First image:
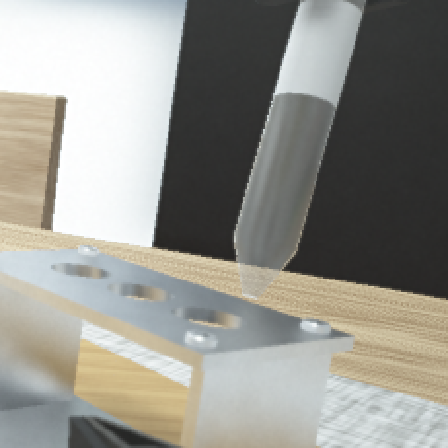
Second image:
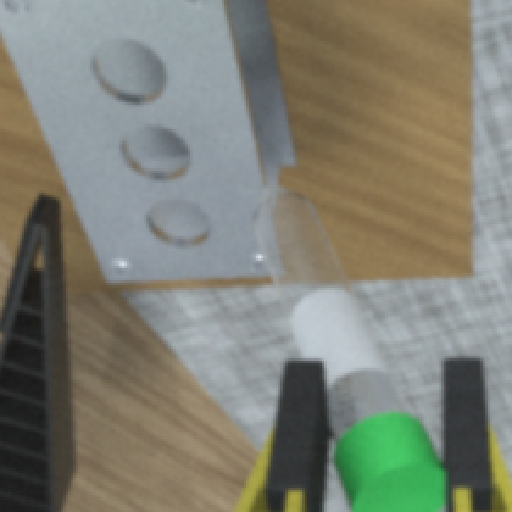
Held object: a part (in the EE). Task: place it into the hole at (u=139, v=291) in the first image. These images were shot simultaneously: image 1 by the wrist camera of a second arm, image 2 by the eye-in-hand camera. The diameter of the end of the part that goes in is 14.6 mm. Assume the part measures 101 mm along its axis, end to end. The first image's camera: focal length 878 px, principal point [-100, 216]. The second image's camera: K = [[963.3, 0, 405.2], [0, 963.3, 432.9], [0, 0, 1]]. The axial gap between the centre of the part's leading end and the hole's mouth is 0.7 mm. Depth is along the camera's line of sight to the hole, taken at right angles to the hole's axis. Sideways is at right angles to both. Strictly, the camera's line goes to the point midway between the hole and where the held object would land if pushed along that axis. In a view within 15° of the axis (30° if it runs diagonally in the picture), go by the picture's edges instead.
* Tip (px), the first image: [249, 296]
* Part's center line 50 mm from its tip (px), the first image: [304, 103]
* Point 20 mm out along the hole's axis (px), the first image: [151, 209]
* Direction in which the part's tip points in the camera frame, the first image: [-0.31, 0.95, -0.09]
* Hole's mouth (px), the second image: [156, 153]
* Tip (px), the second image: [272, 190]
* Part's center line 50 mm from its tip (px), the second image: [325, 318]
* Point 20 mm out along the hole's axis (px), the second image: [141, 212]
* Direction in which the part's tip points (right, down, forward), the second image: [-0.31, -0.69, 0.66]
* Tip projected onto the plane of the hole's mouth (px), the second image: [272, 188]
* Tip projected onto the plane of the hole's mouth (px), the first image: [249, 299]
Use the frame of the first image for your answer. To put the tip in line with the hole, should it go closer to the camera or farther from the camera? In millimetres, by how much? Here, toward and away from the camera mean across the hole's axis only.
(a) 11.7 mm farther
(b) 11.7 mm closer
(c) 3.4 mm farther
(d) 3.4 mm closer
b
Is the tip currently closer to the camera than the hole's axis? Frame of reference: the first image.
No
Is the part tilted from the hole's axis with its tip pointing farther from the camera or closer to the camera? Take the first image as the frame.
Closer
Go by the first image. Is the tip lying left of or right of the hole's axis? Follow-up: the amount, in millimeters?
Right, 24.9 mm
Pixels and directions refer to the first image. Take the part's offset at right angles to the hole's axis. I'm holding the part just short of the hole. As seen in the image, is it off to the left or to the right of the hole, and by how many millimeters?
To the right, 24.9 mm
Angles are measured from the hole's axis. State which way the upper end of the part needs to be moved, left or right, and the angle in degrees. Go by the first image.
Left, 7 degrees
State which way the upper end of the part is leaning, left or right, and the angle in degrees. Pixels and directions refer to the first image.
Right, 7 degrees
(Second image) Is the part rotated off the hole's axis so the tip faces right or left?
Left
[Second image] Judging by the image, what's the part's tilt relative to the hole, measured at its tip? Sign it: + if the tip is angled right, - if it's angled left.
-15°
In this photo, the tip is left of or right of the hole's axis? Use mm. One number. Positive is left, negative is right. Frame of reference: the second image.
-27.4
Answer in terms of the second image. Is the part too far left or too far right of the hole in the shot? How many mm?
Right, 27.4 mm
